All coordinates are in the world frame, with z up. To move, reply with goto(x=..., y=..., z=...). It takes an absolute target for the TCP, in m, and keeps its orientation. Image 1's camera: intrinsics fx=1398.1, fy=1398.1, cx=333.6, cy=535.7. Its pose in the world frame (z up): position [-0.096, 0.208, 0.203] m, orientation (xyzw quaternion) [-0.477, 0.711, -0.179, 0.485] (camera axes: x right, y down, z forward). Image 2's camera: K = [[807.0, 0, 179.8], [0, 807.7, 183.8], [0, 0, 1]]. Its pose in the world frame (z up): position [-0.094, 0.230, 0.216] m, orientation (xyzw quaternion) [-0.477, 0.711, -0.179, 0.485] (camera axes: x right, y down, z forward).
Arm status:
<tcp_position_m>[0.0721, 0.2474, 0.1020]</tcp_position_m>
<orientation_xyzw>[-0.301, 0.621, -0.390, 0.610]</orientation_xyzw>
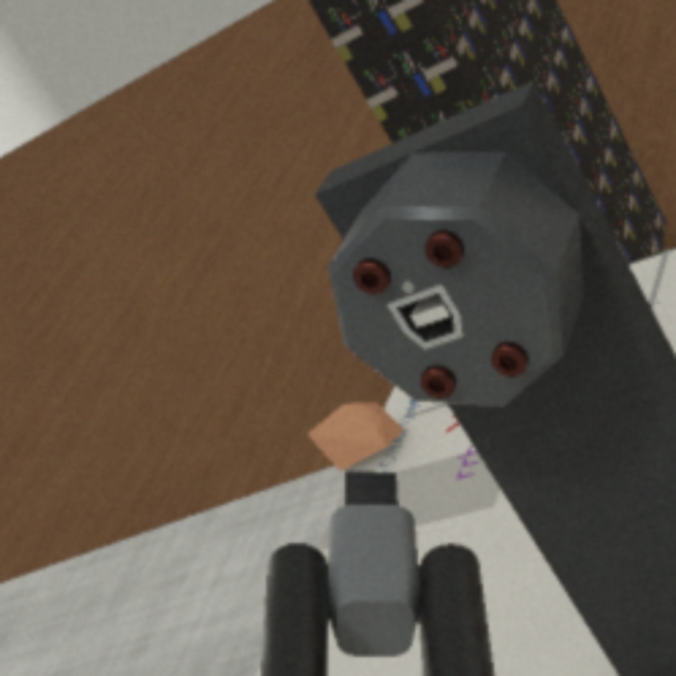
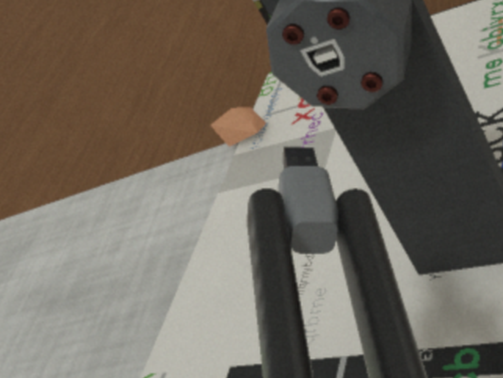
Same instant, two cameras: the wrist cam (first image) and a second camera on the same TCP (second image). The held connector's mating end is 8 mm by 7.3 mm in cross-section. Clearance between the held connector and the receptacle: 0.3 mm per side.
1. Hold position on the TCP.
goto(x=0.0721, y=0.2474, z=0.1020)
